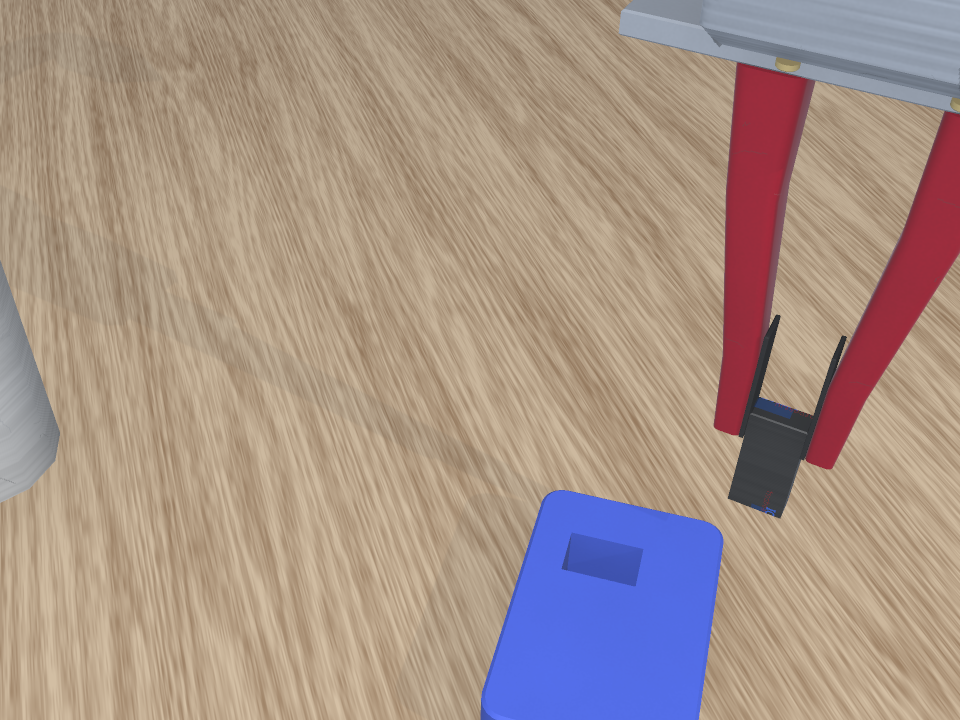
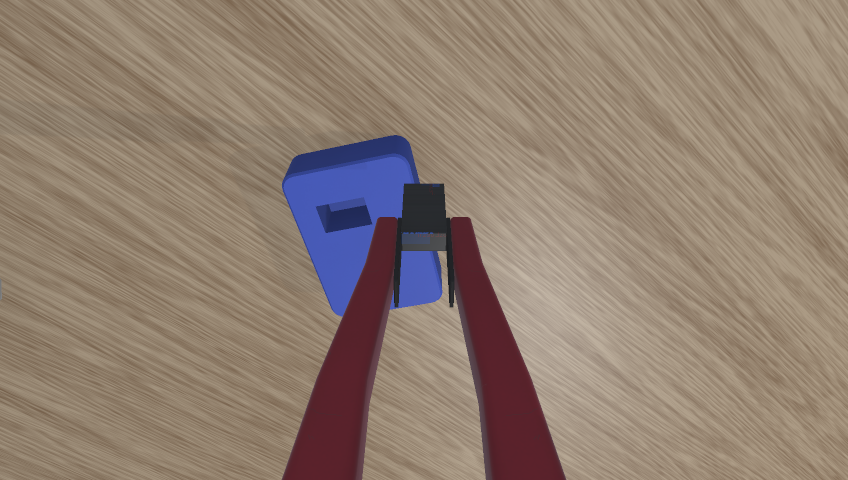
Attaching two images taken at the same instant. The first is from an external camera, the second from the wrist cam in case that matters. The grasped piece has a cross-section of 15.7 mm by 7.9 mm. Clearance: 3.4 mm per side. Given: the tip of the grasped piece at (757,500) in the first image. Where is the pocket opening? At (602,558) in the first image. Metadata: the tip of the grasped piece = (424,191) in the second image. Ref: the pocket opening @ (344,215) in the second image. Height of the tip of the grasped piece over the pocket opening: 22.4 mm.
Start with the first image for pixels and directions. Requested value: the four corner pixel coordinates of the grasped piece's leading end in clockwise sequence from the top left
(735,481), (787,501), (779,519), (727,499)
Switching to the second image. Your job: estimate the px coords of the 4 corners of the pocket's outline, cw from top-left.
(315,206), (363,197), (372,224), (325,233)
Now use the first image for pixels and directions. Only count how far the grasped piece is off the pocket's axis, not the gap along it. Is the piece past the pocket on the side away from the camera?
Yes
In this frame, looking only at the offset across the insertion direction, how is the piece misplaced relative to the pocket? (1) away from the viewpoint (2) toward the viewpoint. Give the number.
1
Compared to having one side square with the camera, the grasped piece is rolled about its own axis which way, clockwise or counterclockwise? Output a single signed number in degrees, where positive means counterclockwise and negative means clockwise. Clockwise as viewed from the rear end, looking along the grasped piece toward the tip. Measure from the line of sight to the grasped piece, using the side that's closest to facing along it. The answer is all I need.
-5.4
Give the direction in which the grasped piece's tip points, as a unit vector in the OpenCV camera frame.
[-0.01, 0.74, 0.67]
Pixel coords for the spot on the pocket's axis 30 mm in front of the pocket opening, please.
(612,493)
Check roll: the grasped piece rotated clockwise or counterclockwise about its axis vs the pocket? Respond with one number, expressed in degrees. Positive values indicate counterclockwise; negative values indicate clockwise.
-12.5
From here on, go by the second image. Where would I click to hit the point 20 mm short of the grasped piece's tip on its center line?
(424,218)
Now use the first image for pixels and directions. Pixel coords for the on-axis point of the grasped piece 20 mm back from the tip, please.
(771,453)
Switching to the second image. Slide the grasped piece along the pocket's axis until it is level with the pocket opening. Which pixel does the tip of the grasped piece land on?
(424,166)
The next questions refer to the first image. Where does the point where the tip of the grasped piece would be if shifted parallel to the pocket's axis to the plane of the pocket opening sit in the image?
(743,548)
